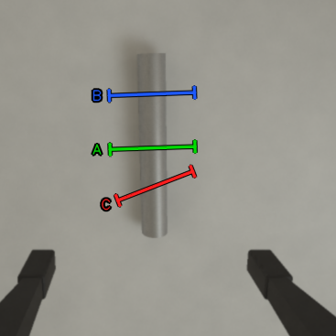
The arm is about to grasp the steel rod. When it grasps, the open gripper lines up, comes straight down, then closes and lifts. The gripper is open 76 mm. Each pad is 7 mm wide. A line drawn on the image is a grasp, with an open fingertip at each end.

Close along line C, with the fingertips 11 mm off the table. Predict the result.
It swings in the fingers, since they grip too far from its center of mass.
